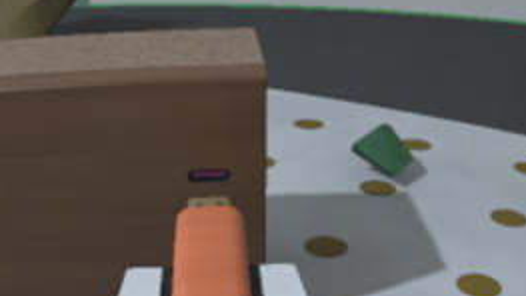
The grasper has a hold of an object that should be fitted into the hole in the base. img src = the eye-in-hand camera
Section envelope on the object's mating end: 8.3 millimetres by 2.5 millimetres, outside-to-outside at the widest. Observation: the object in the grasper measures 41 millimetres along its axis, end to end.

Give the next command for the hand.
It's lined up and straight, so guide it straight in.

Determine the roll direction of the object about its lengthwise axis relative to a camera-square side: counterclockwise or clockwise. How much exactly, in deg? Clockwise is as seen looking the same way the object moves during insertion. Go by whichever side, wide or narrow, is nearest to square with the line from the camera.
0°
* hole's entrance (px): (209, 176)
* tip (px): (209, 202)
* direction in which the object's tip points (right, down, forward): [0.00, -0.51, 0.86]
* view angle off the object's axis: 26°
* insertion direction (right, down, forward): [-0.01, -0.50, 0.87]
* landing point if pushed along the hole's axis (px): (208, 176)
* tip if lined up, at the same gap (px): (209, 202)
